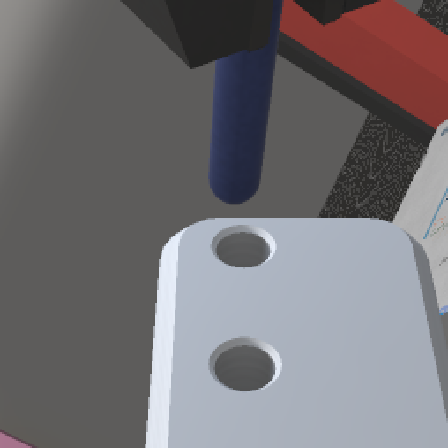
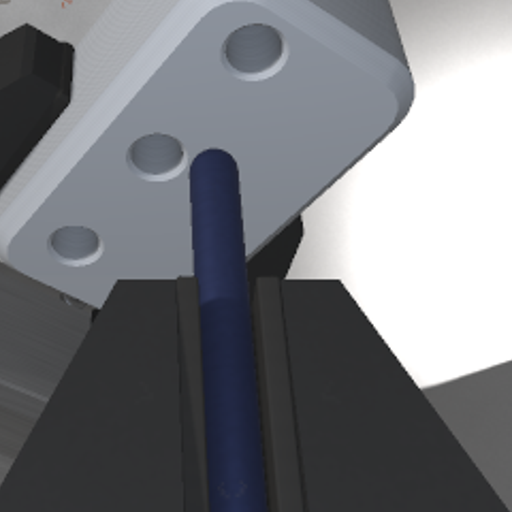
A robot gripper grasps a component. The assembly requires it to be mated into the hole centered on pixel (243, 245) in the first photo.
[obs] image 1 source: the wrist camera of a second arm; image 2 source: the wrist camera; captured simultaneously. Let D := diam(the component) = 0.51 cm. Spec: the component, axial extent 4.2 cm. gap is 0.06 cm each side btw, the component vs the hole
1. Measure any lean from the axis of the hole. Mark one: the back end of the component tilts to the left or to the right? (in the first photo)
right
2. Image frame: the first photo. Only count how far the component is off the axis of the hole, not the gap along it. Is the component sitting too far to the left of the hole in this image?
Yes
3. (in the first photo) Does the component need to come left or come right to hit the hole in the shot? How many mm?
Right, 1 mm
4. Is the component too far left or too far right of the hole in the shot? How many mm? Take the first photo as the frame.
Left, 1 mm
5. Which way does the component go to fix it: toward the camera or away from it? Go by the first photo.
Away from the camera, 7 mm.
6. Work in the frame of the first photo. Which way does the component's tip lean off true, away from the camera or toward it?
Away
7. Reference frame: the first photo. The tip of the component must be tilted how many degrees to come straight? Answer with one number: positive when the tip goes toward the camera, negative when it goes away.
+5°
